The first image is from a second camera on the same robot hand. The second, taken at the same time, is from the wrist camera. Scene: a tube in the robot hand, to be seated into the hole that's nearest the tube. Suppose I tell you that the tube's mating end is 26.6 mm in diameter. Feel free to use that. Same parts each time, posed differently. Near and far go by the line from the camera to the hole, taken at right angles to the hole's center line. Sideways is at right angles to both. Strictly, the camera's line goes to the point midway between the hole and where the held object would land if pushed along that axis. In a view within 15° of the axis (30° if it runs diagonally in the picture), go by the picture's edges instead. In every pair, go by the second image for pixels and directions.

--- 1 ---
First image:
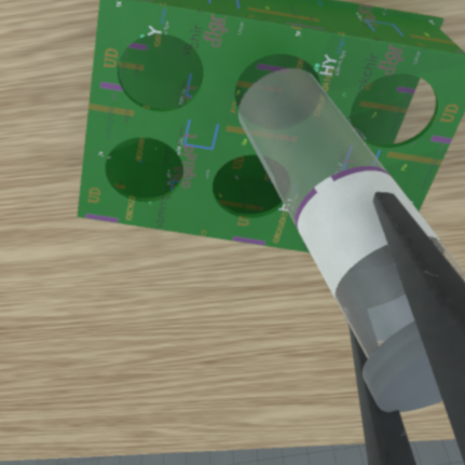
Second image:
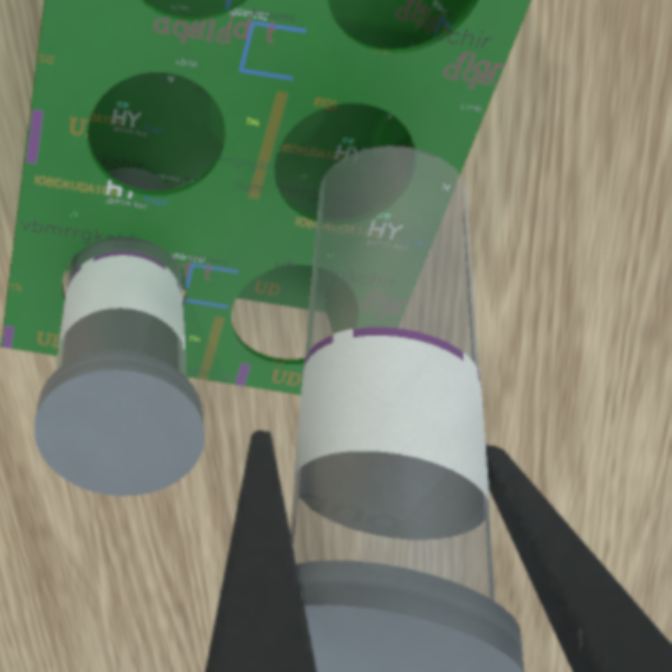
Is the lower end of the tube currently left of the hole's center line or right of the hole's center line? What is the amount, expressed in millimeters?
6 mm right
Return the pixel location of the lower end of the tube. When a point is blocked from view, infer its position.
(391, 193)
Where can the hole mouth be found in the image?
(344, 166)

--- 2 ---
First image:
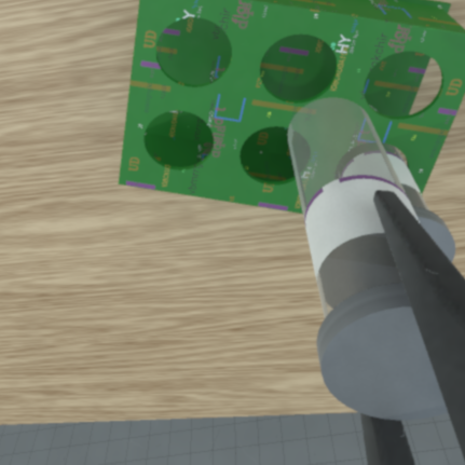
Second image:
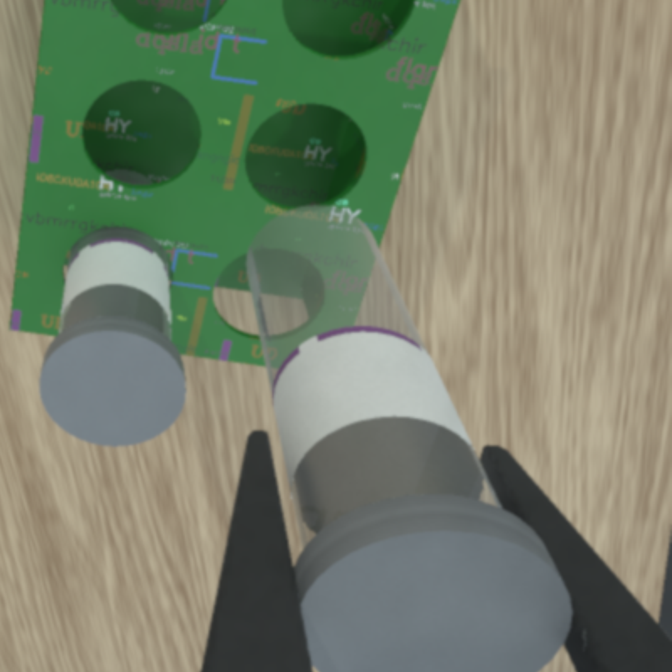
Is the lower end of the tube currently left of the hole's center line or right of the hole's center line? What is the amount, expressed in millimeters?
6 mm left
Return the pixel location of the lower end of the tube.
(310, 259)
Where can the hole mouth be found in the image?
(305, 159)

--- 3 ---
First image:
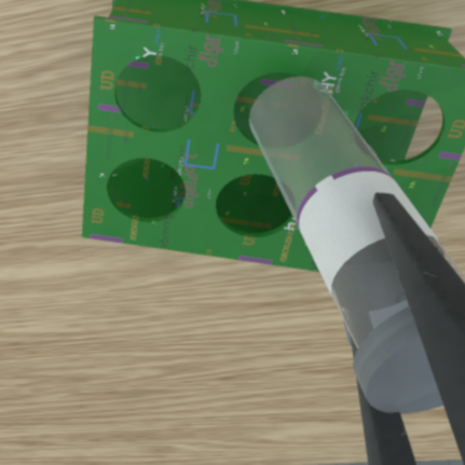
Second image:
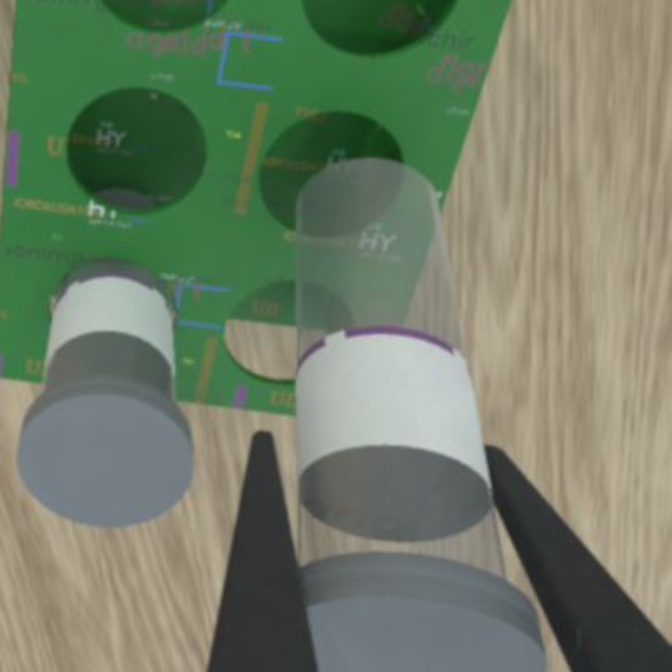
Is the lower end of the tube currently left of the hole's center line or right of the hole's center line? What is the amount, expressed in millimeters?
4 mm right
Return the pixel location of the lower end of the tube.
(364, 206)
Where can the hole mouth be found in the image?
(330, 176)

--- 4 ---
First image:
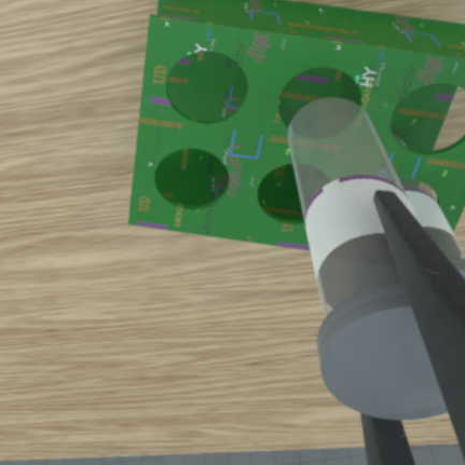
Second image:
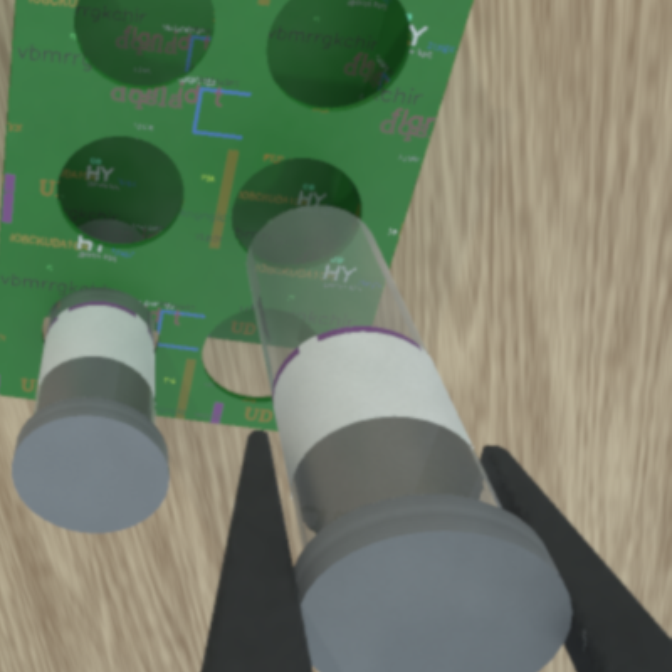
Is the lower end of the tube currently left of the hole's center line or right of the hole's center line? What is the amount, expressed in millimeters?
0 mm
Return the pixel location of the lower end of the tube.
(310, 259)
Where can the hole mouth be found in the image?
(296, 215)

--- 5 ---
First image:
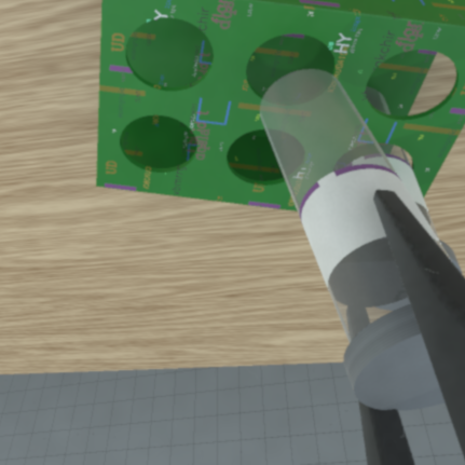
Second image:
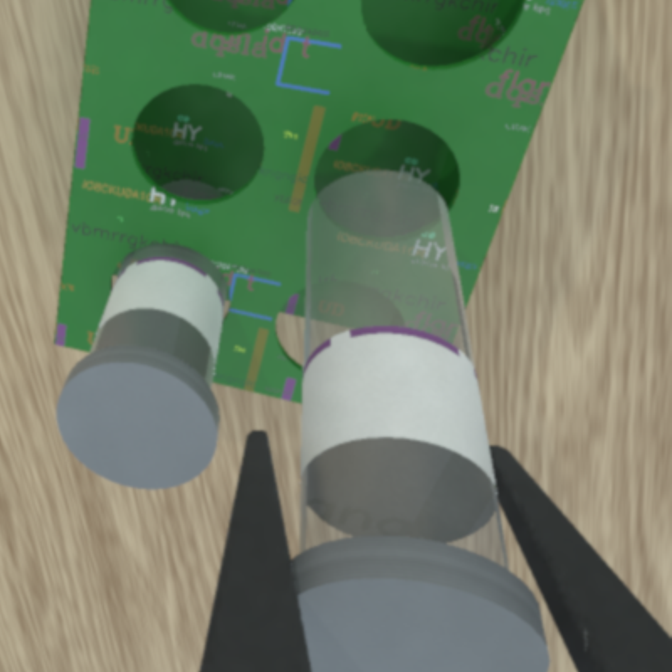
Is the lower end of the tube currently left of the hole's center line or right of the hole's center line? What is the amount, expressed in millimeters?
3 mm left
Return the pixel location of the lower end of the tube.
(376, 220)
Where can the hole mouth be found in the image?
(385, 182)
